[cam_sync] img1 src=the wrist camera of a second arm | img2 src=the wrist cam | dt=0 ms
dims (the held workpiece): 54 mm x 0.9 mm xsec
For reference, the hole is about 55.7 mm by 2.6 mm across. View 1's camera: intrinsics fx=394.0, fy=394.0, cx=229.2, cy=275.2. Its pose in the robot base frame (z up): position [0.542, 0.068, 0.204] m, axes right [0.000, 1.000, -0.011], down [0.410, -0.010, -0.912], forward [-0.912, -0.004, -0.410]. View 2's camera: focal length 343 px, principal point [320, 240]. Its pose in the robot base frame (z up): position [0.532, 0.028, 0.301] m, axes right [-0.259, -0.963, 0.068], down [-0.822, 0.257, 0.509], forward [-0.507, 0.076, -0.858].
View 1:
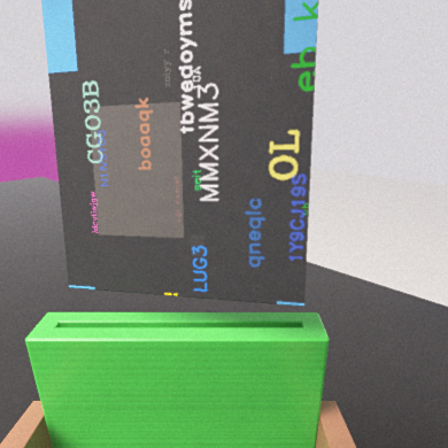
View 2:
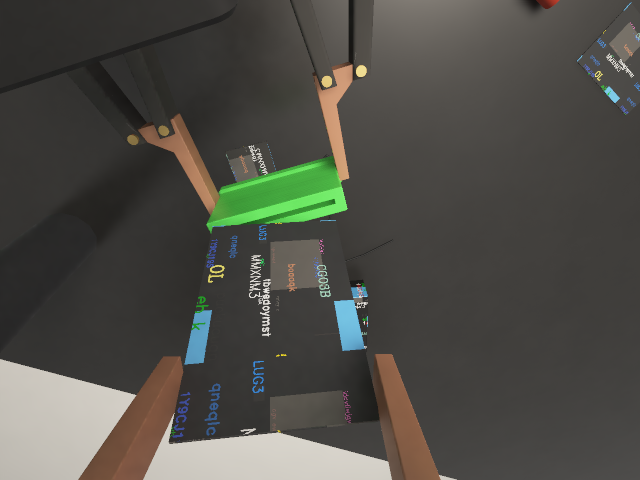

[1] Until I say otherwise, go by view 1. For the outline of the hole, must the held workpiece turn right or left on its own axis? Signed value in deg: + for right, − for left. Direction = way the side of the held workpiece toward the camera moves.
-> 15.2

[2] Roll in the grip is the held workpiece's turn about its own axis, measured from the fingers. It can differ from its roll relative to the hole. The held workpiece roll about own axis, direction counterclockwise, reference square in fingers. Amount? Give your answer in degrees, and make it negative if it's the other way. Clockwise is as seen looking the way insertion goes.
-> -1.0

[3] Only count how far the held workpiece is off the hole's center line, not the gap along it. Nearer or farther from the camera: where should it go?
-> farther

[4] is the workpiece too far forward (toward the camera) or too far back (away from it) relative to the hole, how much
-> too far forward, 1 mm

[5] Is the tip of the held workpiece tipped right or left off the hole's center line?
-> left

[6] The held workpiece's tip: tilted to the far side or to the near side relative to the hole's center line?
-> near side

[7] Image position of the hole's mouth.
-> [179, 324]

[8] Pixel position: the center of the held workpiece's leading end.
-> [177, 295]

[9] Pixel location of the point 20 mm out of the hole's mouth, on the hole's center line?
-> [174, 240]

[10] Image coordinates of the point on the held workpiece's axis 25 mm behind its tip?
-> [174, 176]

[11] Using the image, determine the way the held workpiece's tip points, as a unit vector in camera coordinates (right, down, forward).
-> [0.00, 0.97, 0.23]

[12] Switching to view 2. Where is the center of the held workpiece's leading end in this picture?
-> [275, 223]

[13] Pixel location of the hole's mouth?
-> [276, 217]

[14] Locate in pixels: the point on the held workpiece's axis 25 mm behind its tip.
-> [275, 263]

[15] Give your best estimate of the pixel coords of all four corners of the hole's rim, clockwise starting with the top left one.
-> [219, 230], [334, 198], [335, 204], [221, 234]

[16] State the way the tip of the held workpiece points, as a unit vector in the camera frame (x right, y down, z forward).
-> [-0.10, -0.66, 0.75]

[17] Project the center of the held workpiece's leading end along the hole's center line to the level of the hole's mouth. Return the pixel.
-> [276, 215]

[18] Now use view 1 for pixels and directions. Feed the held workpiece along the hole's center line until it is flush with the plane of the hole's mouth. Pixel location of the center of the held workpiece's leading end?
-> [179, 326]
